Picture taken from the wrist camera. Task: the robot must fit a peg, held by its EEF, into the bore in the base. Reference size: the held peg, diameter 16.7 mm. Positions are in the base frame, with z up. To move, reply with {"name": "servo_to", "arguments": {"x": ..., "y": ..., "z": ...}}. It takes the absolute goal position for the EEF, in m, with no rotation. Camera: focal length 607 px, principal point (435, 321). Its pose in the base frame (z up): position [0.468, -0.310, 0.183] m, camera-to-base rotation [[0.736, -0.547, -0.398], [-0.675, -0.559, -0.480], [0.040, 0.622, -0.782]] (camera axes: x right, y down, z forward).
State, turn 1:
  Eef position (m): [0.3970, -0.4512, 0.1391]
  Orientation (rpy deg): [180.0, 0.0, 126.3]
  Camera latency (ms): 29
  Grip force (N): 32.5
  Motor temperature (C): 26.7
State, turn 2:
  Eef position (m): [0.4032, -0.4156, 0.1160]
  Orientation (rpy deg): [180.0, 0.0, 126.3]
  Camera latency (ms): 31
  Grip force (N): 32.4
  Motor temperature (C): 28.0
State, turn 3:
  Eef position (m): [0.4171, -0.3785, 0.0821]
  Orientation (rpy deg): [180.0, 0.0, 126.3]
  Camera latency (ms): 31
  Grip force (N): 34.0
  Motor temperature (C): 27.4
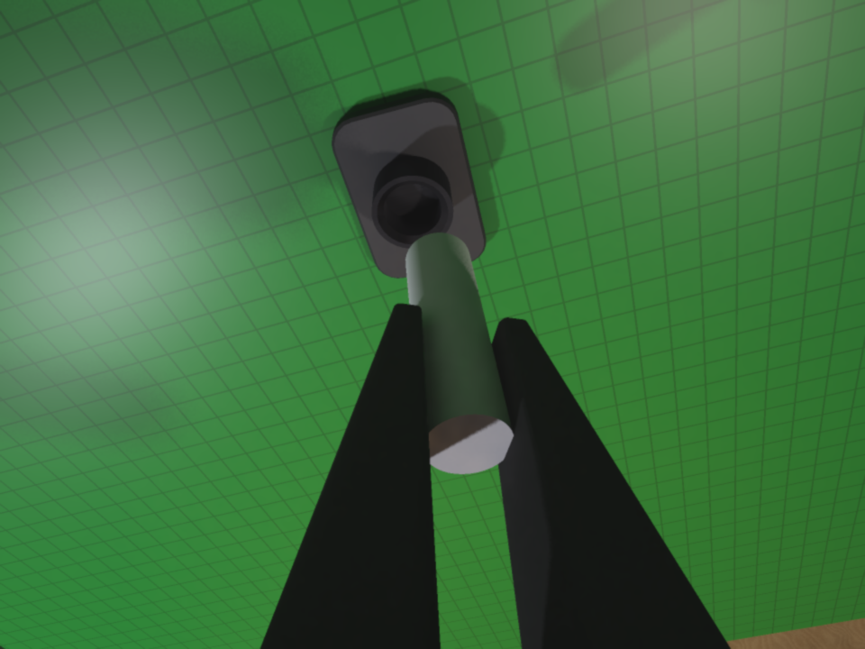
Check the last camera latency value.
31 ms

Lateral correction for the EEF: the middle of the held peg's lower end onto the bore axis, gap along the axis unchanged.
{"name": "servo_to", "arguments": {"x": 0.4108, "y": -0.3762, "z": 0.0821}}

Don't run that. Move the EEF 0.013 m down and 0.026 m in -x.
{"name": "servo_to", "arguments": {"x": 0.3911, "y": -0.3785, "z": 0.0691}}

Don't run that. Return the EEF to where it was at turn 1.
{"name": "servo_to", "arguments": {"x": 0.3970, "y": -0.4512, "z": 0.1391}}
